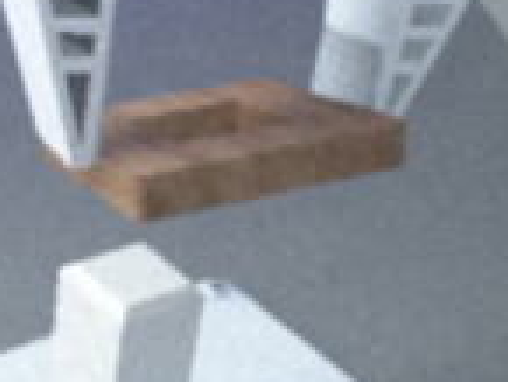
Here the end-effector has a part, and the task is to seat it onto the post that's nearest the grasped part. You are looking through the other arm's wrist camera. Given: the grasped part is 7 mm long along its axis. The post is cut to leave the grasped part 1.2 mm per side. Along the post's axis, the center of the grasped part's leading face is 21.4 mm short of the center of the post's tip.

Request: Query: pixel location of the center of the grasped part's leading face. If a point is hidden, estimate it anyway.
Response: (211, 161)
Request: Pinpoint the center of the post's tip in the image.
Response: (133, 273)
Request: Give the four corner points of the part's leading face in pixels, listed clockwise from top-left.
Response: (41, 157), (266, 113), (410, 165), (138, 225)
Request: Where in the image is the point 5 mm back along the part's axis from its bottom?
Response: (209, 132)
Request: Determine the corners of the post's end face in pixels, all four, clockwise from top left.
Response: (76, 263), (141, 242), (191, 283), (124, 307)
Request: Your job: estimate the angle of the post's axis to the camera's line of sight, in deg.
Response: 56
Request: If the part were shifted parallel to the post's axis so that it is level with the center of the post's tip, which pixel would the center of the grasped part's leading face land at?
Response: (194, 265)
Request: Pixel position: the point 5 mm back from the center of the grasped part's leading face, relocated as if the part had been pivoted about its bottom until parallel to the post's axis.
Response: (216, 134)
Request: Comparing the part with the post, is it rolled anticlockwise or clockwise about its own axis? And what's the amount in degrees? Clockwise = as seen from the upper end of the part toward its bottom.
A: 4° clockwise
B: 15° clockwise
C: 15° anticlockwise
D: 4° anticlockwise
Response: B
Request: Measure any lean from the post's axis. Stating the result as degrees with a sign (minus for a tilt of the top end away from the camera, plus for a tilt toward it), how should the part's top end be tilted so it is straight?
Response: +12°
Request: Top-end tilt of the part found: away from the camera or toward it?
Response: The top end is tilted 12° away from the camera.
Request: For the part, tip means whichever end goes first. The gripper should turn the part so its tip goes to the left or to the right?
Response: So the tip goes to the left.
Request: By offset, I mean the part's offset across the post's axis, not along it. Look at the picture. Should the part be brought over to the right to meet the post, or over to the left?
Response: left
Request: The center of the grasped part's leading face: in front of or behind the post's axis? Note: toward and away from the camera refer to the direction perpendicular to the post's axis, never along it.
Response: behind
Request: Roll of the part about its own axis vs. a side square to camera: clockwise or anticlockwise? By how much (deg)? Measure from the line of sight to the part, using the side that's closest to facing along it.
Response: 25° anticlockwise
